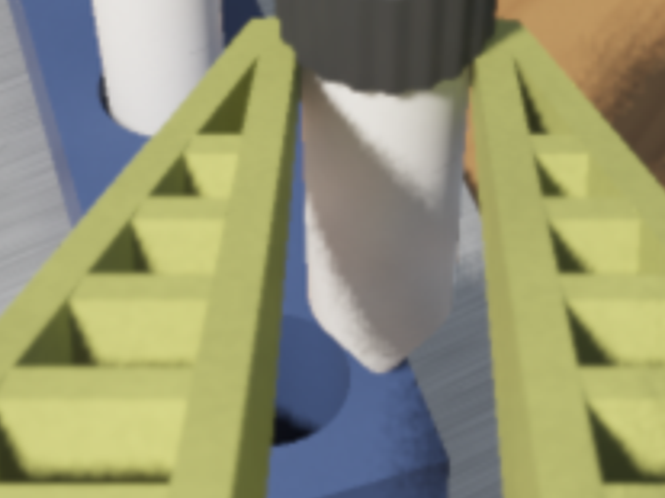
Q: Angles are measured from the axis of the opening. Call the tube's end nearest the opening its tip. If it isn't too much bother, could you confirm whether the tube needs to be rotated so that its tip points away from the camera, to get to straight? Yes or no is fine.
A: No
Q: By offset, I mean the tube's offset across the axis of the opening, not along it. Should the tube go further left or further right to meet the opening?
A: left
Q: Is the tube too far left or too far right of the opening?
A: right
